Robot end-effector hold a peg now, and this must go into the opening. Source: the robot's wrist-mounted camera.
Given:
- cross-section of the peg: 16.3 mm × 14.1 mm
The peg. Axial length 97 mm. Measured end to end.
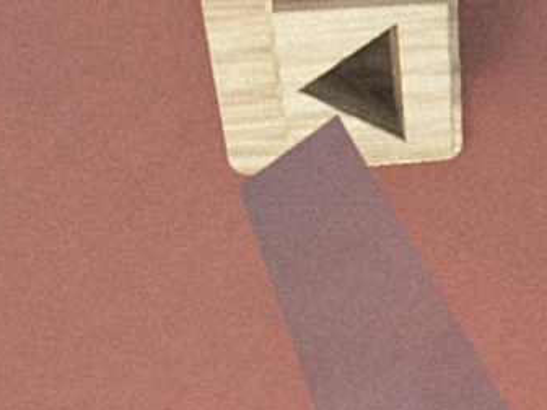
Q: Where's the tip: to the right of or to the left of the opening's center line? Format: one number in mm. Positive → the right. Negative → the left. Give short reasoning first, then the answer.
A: Tip at (308, 176), opening at (367, 86)
Gap along the axis ≈ 40.7 mm
Pushed straight in, it lands at (305, 88)
Its miss has a component of 62.5 px to the left
Scale that way ≈ 5.99 px/mm
Offset = 62.5 / 5.99 = 10.4 mm
=> -10.4
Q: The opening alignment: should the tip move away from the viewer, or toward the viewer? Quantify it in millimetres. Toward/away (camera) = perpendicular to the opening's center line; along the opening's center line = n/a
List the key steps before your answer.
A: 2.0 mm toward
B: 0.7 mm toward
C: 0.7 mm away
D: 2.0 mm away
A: Tip at (308, 176), opening at (367, 86)
Gap along the axis ≈ 40.7 mm
Pushed straight in, it lands at (305, 88)
Its miss has a component of 3.9 px toward the viewer
Scale that way ≈ 5.99 px/mm
Offset = 3.9 / 5.99 = 0.7 mm
=> C
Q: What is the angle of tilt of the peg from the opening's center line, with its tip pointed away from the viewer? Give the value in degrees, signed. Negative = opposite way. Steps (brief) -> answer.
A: If it were straight, the peg would be seen about 21° from end-on
It's seen about 28° from end-on
Its tail end leans 28 - 21 = 7° away from the viewer, so its tip points toward the viewer
=> -7
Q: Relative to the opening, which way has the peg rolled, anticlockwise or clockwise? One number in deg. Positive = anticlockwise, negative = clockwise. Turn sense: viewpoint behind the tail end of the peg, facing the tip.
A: 0
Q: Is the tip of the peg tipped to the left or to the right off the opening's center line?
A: Left
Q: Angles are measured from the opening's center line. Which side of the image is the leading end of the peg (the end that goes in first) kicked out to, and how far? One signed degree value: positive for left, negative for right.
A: 10°
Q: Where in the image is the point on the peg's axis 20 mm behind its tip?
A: (343, 249)
